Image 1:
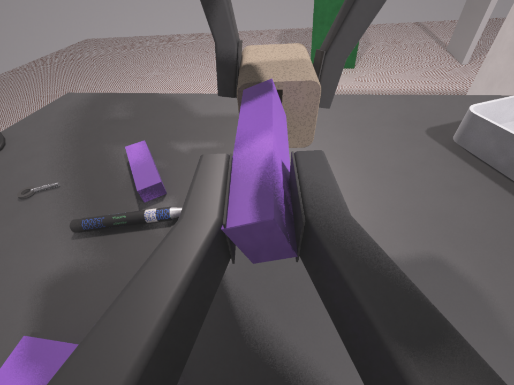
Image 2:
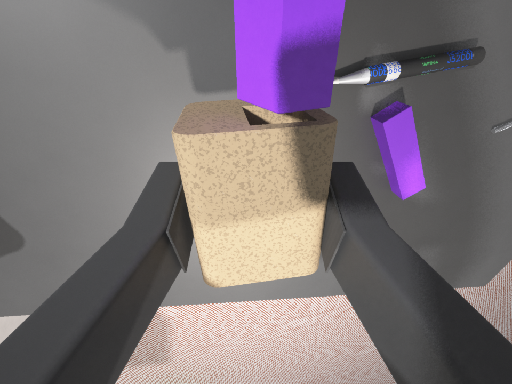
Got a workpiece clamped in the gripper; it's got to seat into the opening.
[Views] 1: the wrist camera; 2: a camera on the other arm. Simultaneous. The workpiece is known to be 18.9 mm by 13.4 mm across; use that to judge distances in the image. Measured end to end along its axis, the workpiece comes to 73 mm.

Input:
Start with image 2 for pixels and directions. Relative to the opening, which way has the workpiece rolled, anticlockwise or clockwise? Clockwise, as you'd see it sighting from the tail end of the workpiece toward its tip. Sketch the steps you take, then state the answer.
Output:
Across its tip, its midline runs from [255, 105] to [302, 100]
Matched to the opening, that would run from [252, 103] to [307, 102]
So it's rolled about 21° anticlockwise
So: anticlockwise

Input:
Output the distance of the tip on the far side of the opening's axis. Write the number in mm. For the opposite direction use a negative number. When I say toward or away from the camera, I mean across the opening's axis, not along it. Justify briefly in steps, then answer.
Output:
Image 2: tip at [280, 102], opening at [274, 112]
Image 1: tip at [265, 103], opening at [265, 111]
Let g be the gap along the axis, d the offset away from image 2's camera, and s the offset to the right in image 2
s ≈ 1.3 mm
In image 2 it looks 2.1 mm out along the axis: 0.97 g + 0.22 d = 2.1
In image 1 it looks -3.7 mm out along the axis: 0.49 g + 0.84 d - 0.21 s = -3.7
Solving: g = 3.6 mm, d = -6.2 mm
So: -6.2

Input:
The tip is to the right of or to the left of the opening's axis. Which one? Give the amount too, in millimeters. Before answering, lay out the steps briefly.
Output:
Tip at [280, 102], opening at [274, 112]
Gap along the axis ≈ 3.6 mm
Pushed straight in, it lands at [279, 118]
Its miss has a component of 5.3 px to the right
Scale that way ≈ 3.94 px/mm
Offset = 5.3 / 3.94 = 1.3 mm
So: 1.3 mm right

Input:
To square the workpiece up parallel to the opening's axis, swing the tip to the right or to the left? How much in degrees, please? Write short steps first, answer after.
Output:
Tip at [280, 102]
10 mm back along its center line: [282, 54]
If it were straight, that would be at [280, 54]
The difference has a component of 1.6 px to the right
At about 4.66 px/mm, that's 1.6 / 4.66 = 0.3 mm
Its tail end leans asin(0.3 / 10) = 2° that way, so its tip points to the left
So: 2° right

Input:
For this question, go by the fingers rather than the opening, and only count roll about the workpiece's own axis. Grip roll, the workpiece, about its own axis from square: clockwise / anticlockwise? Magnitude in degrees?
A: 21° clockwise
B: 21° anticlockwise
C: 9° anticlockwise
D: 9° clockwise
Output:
B

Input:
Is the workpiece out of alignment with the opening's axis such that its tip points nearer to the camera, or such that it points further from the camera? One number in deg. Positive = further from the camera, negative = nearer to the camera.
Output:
0

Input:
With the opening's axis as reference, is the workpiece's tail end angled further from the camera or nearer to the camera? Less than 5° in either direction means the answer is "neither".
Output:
neither

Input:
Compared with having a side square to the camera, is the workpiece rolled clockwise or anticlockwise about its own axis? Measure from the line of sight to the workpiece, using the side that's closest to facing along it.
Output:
anticlockwise
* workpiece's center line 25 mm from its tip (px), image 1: [264, 135]
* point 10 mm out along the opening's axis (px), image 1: [266, 123]
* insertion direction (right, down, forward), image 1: [0.00, -0.74, 0.67]
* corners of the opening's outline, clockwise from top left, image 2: [241, 106], [293, 102], [317, 120], [249, 125]
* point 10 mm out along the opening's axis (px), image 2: [274, 70]
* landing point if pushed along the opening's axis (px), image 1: [265, 99]

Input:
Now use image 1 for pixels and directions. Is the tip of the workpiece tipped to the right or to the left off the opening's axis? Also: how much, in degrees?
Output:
2° right

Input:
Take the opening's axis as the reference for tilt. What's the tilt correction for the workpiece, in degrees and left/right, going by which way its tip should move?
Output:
2° left
